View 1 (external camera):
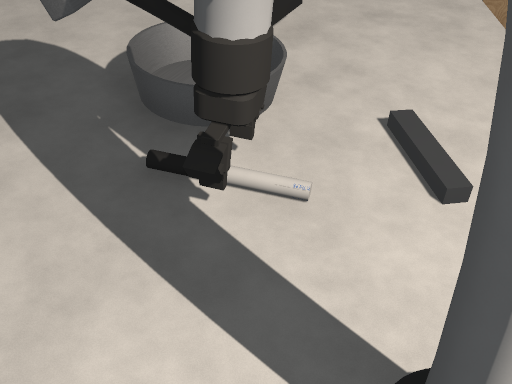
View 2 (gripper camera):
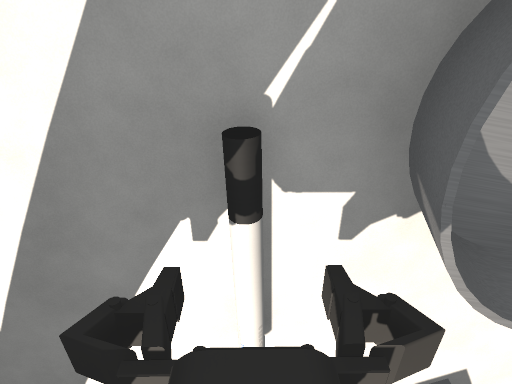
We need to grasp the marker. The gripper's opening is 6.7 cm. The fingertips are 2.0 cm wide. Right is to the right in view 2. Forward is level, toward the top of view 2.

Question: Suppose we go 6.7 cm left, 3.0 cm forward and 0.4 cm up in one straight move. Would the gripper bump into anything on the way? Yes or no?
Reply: No
